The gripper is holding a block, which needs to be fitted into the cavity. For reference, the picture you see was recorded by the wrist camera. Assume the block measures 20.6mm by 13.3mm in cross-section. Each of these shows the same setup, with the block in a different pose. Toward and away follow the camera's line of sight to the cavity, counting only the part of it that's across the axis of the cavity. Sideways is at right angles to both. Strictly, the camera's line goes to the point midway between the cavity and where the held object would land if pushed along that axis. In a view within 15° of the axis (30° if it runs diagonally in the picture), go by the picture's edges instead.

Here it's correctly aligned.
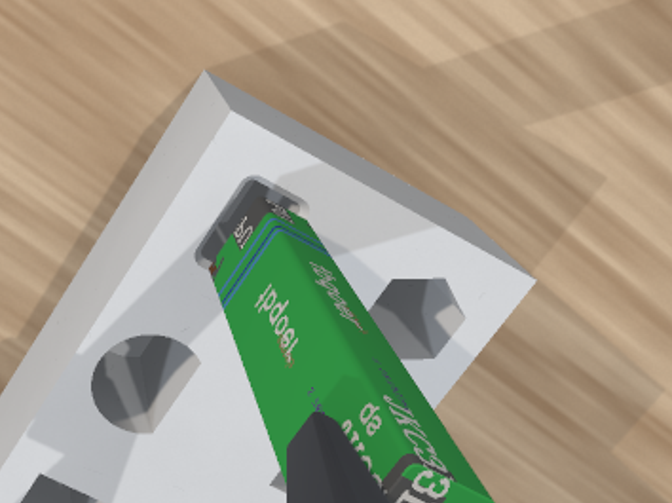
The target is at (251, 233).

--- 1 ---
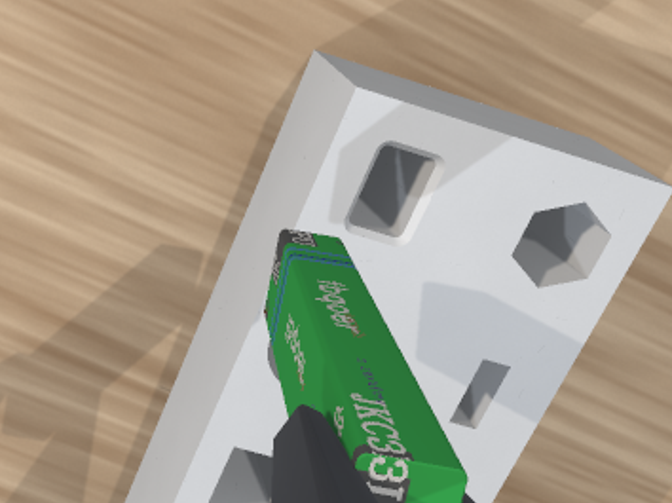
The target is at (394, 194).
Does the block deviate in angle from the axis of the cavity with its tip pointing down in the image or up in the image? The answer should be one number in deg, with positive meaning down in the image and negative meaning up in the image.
+6.2
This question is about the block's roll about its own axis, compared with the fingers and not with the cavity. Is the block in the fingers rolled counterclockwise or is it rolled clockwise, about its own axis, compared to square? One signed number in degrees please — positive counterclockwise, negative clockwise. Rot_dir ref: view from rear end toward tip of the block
+22.1
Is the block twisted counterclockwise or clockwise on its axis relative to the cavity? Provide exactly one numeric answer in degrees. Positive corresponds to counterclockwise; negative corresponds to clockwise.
+10.6
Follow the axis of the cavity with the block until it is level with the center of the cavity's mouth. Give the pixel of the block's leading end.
(277, 231)

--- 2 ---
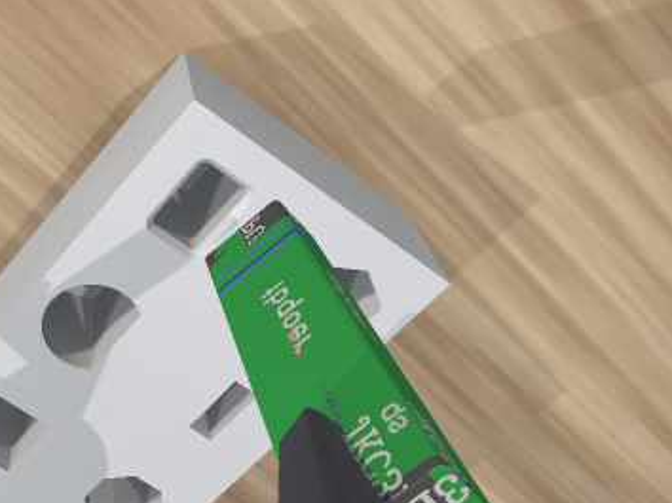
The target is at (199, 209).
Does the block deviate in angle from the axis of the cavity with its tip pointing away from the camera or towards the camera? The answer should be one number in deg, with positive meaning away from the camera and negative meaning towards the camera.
+4.6
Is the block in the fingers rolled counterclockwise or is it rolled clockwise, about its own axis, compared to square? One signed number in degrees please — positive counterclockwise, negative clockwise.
-17.0
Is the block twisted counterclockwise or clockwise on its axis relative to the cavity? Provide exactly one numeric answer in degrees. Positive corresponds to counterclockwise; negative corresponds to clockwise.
-10.4
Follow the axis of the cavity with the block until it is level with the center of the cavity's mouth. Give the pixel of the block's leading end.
(242, 190)
